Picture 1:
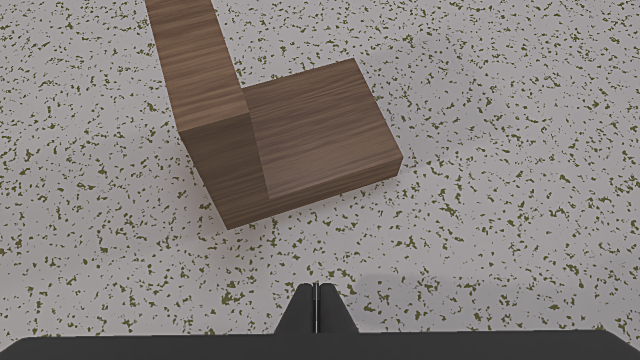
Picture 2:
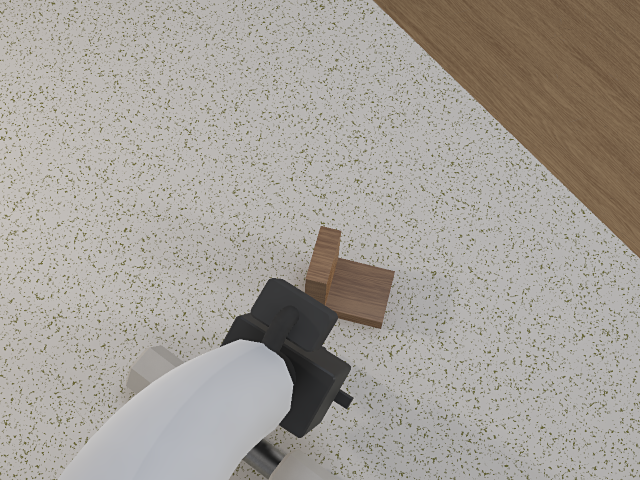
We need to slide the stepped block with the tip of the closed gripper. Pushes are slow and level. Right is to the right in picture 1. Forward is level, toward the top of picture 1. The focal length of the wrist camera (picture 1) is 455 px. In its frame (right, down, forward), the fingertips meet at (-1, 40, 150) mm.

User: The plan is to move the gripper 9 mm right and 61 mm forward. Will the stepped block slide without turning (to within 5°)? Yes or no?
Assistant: No

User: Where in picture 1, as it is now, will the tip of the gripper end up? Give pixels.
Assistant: (339, 144)

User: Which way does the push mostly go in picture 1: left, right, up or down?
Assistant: up

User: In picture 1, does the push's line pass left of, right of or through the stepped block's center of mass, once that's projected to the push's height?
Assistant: Right of it
